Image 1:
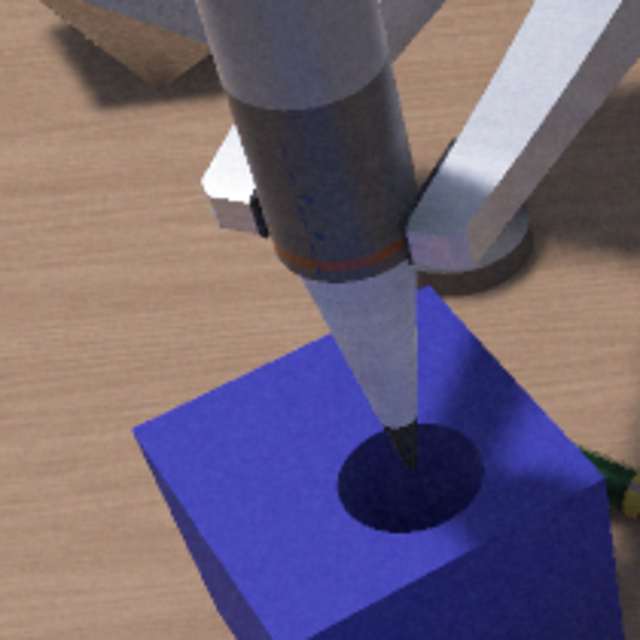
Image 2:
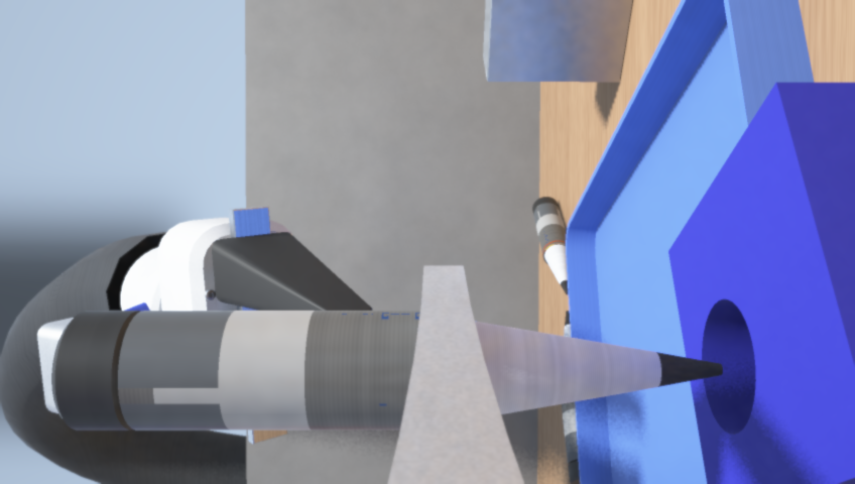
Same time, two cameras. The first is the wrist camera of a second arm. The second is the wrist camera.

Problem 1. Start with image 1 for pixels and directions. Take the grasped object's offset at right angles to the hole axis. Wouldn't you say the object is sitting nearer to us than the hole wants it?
No
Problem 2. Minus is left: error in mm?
1 mm
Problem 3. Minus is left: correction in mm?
-1 mm
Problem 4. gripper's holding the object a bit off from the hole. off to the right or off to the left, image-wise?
to the right
